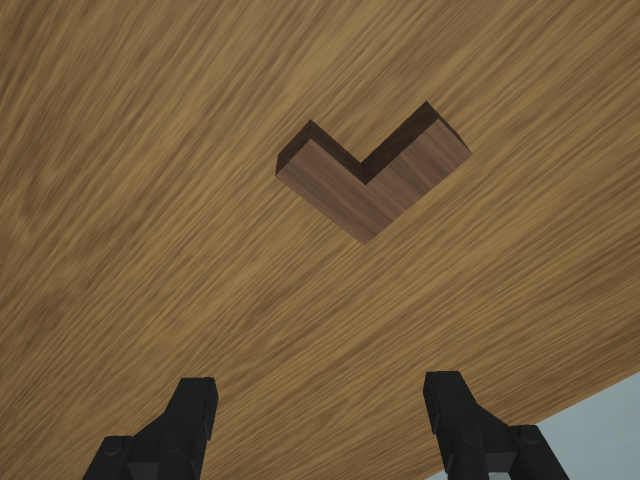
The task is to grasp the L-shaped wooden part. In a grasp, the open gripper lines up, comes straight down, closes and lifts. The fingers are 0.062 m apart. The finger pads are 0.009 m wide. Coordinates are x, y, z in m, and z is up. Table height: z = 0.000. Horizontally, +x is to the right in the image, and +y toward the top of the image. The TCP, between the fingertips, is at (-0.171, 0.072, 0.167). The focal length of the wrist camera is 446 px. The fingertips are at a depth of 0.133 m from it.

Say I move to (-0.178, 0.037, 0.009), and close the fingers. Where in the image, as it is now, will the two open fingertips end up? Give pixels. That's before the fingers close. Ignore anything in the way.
(255, 211) and (353, 208)

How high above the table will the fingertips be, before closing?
0.009 m

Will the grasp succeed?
No
